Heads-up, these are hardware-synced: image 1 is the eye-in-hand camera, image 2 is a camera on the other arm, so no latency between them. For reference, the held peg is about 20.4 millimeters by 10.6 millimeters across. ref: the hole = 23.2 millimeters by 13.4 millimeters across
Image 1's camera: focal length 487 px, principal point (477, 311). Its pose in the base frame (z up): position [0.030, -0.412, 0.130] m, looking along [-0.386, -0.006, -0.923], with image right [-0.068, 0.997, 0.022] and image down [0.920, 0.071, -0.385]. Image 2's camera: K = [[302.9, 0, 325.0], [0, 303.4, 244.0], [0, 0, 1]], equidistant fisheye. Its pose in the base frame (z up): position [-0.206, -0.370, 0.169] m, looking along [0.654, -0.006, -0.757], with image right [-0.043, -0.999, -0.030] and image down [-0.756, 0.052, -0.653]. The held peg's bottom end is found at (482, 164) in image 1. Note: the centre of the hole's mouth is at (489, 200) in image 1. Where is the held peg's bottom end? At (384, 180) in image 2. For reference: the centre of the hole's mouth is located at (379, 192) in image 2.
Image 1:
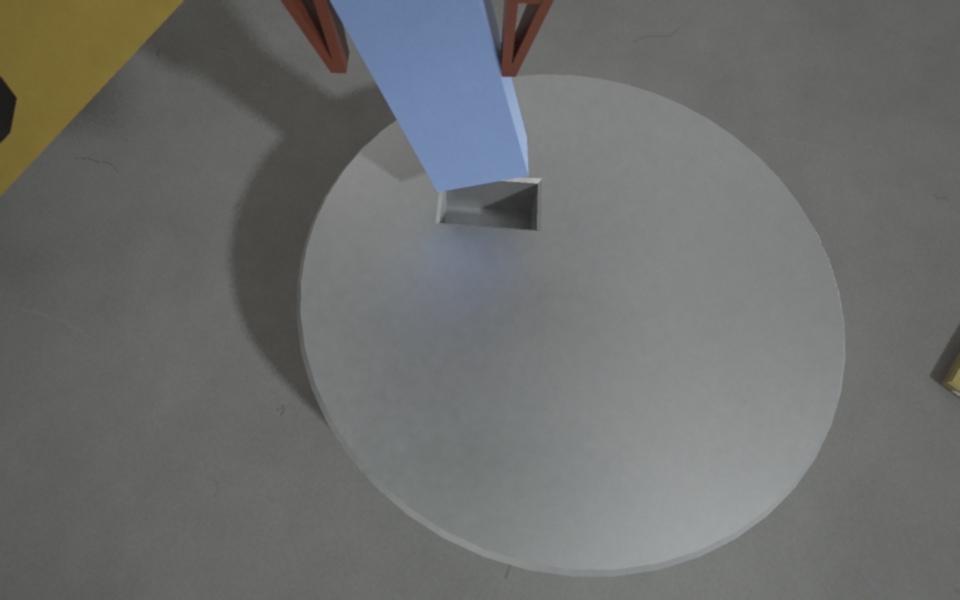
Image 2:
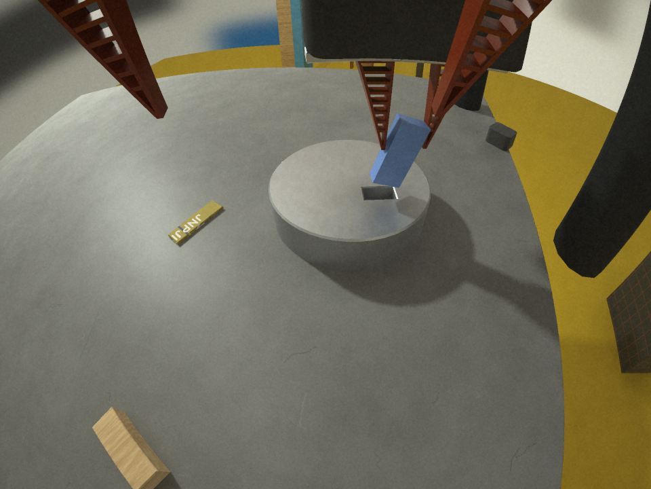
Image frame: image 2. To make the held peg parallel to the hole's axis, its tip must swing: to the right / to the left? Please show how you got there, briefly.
Tip at (384, 180)
30 mm back along its center line: (402, 145)
If it were straight, that would be at (388, 143)
The difference has a component of 13.7 px to the right
At about 1.57 px/mm, that's 13.7 / 1.57 = 8.7 mm
Its rear end leans asin(8.7 / 30) = 17° that way, so its tip points to the left
Answer: Right
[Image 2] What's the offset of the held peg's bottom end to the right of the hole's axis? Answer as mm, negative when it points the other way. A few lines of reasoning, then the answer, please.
Tip at (384, 180), hole at (379, 192)
Gap along the axis ≈ 11.7 mm
Pushed straight in, it lands at (382, 193)
Its miss has a component of 3.4 px to the right
Scale that way ≈ 1.39 px/mm
Offset = 3.4 / 1.39 = 2.4 mm
Answer: 2.4
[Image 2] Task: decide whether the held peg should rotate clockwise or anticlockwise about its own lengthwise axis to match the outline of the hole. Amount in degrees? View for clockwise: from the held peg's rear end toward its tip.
Clockwise, 4°
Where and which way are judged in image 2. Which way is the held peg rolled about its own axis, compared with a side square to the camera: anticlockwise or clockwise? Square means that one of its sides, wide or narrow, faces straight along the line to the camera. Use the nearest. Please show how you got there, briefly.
Across its tip, its midline runs from (371, 178) to (397, 183)
Square to the camera, that would run from (371, 173) to (397, 187)
So it's rolled about 30° anticlockwise
Answer: Anticlockwise
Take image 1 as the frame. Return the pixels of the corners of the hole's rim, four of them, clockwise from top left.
(444, 174), (538, 181), (537, 227), (439, 220)
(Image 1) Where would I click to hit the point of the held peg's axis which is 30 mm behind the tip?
(434, 45)
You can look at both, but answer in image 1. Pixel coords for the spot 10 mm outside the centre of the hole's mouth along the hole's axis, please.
(491, 173)
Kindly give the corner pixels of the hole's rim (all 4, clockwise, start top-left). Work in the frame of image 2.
(362, 187), (393, 186), (396, 198), (364, 199)
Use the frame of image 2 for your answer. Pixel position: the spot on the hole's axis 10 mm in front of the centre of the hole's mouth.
(380, 181)
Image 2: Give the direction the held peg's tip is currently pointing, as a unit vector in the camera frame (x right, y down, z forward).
[-0.27, 0.63, 0.73]
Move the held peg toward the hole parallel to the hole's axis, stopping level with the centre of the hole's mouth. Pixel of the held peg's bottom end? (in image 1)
(480, 196)
